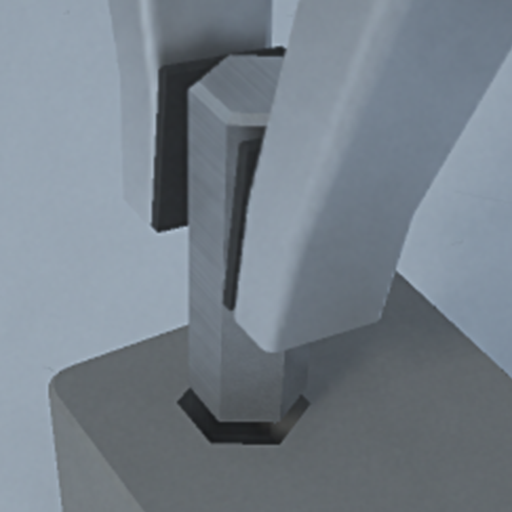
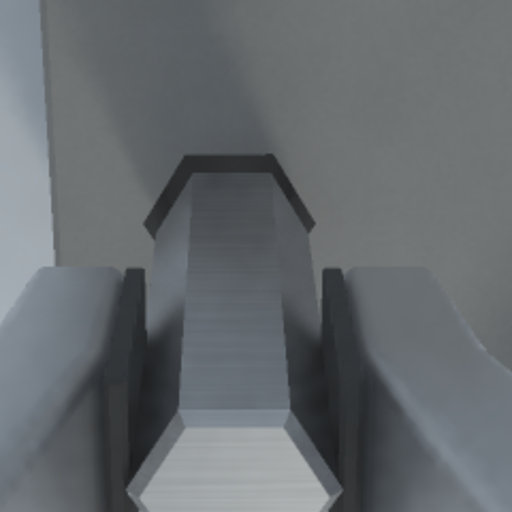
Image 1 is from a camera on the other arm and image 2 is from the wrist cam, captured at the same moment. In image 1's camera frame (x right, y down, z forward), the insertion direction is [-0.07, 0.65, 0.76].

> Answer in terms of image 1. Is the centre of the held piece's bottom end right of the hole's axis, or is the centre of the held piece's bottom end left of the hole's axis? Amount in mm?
0.4 mm right
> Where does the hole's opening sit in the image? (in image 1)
[244, 403]
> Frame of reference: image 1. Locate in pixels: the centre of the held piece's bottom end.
[247, 391]
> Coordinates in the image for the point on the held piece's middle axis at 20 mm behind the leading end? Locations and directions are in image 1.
[253, 276]
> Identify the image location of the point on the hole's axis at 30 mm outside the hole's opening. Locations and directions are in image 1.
[252, 225]
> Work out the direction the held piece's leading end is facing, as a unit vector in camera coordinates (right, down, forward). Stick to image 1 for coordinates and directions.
[-0.07, 0.65, 0.76]
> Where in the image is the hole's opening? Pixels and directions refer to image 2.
[229, 223]
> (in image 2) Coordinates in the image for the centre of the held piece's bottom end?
[232, 230]
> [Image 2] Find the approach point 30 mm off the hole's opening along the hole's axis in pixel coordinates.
[230, 368]
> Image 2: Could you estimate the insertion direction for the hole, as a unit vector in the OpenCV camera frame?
[-0.01, -0.38, 0.93]
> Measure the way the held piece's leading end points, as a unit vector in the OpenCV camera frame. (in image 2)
[-0.01, -0.38, 0.93]
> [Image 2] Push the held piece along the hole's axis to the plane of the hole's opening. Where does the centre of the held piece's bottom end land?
[231, 220]
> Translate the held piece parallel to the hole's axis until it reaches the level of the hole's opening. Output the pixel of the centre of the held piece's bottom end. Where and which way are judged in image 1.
[247, 403]
